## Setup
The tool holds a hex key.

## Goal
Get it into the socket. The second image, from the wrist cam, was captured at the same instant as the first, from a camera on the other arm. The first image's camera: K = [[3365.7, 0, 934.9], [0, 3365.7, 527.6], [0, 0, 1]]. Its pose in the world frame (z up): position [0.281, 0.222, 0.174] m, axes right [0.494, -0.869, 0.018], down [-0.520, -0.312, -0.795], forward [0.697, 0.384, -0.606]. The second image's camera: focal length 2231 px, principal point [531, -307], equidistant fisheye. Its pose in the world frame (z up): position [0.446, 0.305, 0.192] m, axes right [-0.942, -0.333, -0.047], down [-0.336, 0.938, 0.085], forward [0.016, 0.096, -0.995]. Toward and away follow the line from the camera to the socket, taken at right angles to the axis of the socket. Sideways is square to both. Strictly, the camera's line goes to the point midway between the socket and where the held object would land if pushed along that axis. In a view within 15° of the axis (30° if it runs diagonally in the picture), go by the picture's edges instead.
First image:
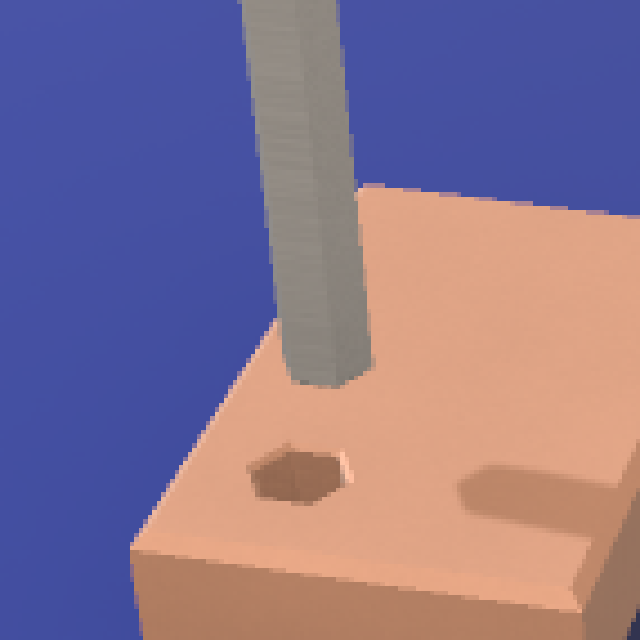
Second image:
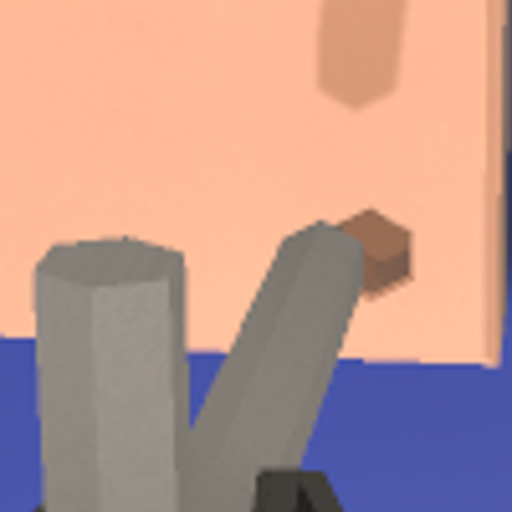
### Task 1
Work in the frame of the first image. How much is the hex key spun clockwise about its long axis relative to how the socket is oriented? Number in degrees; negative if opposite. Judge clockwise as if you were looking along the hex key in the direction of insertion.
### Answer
0
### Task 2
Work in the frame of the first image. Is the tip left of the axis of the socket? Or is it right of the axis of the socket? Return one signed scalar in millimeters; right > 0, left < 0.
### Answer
3
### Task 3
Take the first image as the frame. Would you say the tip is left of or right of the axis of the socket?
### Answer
Right
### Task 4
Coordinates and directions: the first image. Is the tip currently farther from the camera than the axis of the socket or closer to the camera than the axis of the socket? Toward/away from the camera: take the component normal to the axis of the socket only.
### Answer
Farther
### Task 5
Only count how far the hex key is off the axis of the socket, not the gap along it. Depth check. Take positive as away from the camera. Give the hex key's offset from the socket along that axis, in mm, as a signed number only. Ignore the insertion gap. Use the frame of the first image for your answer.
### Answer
+2
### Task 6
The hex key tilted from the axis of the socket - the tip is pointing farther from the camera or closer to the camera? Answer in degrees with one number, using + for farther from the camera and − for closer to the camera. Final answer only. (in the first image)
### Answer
0
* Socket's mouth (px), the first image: [300, 472]
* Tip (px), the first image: [328, 366]
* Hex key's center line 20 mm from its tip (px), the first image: [304, 148]
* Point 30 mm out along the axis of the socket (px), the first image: [261, 150]
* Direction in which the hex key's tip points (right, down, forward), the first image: [-0.02, 0.80, 0.61]
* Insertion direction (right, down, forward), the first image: [-0.02, 0.80, 0.61]
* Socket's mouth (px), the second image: [369, 253]
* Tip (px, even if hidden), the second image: [323, 261]
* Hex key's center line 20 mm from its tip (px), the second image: [286, 351]
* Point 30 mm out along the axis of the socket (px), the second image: [321, 388]
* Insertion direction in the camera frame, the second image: [0.05, -0.08, 1.00]
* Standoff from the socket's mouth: 9 mm
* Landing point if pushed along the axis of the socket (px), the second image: [338, 226]
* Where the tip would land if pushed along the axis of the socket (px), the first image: [338, 457]
